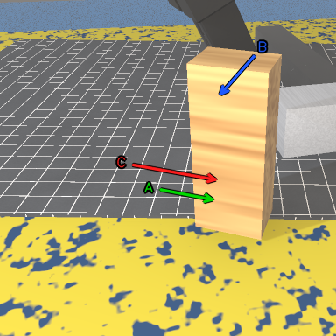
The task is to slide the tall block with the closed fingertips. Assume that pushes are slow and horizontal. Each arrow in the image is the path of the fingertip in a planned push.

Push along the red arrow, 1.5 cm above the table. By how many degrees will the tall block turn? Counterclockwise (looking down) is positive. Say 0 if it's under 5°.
-18
